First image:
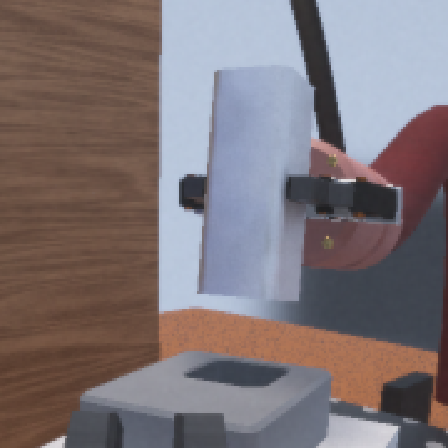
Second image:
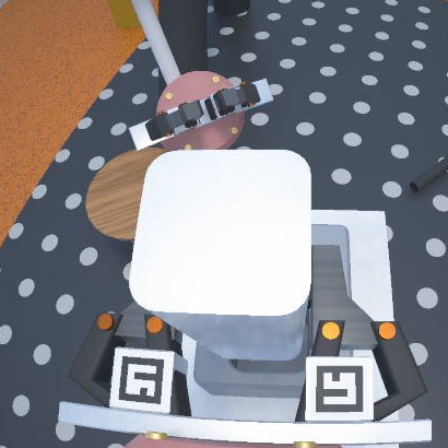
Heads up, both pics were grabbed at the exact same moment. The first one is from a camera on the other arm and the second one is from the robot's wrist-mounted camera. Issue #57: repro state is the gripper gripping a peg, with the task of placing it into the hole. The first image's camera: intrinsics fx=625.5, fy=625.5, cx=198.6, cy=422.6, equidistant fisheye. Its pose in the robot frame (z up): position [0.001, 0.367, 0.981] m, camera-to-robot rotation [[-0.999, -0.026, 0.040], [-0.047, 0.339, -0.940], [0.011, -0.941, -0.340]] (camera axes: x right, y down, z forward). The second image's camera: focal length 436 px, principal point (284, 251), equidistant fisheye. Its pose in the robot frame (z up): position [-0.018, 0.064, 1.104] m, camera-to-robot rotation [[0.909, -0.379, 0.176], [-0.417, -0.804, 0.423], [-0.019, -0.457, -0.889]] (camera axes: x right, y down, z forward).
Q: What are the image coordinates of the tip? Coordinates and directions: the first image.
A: (248, 297)
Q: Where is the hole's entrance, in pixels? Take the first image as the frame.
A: (237, 371)
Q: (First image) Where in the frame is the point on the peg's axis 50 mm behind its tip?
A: (258, 174)
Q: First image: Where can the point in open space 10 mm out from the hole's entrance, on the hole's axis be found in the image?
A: (238, 347)
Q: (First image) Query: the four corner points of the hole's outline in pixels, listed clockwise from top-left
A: (177, 375), (218, 357), (293, 368), (259, 388)
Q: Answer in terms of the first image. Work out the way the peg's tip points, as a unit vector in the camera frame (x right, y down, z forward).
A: [-0.08, 0.97, 0.22]
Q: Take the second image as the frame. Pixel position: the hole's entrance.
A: (270, 333)
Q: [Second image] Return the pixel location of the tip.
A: (258, 316)
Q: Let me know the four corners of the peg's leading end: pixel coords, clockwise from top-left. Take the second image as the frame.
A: (218, 273), (302, 275), (301, 361), (212, 358)
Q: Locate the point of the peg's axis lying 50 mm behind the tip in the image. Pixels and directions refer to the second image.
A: (244, 282)
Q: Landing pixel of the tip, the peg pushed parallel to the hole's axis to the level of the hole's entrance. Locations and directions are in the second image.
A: (263, 338)
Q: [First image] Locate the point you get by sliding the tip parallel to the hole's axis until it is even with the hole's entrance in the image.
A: (246, 371)
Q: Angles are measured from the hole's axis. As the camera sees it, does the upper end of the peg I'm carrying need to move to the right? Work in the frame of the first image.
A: No
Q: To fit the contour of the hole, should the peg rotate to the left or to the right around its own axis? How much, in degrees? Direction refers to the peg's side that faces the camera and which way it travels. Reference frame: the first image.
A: 0°
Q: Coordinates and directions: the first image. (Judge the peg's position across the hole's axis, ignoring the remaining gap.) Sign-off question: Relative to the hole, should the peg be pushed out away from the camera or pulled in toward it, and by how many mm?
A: In toward the camera, 1 mm
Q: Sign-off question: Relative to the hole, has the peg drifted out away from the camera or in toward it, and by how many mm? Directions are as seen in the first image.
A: Out away from the camera, 1 mm
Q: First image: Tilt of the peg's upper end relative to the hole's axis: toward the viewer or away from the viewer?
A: away
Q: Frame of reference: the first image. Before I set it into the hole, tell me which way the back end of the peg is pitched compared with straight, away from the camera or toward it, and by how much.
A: Away from the camera by 7°
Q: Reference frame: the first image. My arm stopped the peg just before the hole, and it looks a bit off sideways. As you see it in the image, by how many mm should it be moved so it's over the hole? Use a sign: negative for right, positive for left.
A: +4 mm
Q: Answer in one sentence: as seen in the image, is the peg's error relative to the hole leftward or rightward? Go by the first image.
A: Its error is rightward.
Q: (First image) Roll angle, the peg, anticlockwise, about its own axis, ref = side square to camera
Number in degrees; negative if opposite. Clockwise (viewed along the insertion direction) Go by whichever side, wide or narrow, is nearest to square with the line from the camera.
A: -24
